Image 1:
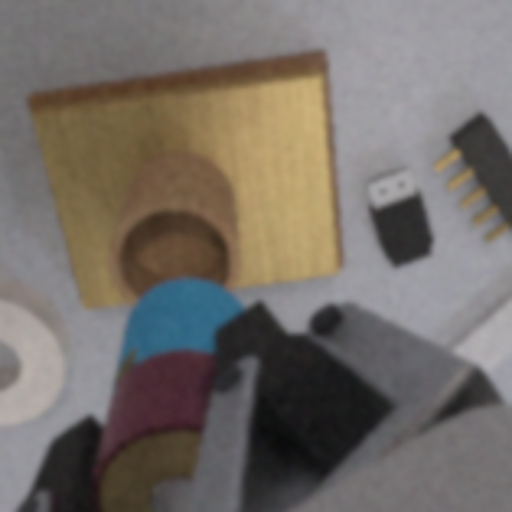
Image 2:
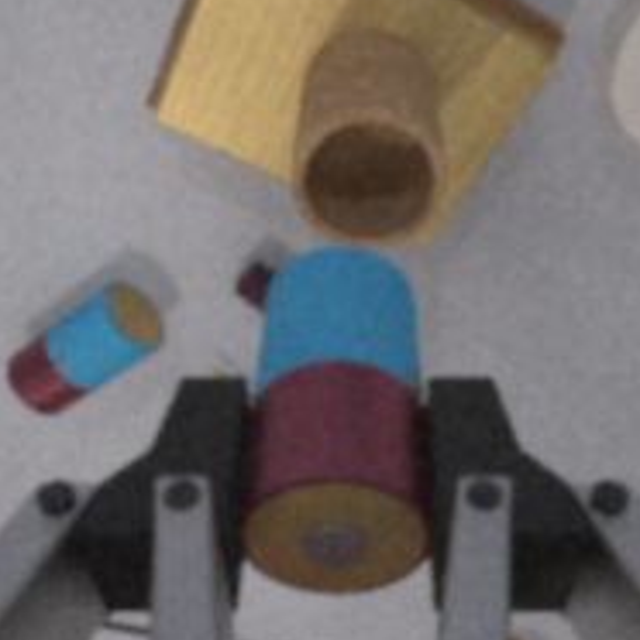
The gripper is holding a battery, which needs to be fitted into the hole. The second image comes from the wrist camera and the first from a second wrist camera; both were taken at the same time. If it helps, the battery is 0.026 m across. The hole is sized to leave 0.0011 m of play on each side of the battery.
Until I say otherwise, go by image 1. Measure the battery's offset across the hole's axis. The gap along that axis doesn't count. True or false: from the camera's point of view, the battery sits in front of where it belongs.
True
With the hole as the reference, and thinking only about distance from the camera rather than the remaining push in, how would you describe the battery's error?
Closer to the camera than the target
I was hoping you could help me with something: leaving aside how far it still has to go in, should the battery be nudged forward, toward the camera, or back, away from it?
back
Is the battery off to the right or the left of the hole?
It's off to the right.
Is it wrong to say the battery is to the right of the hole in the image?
No
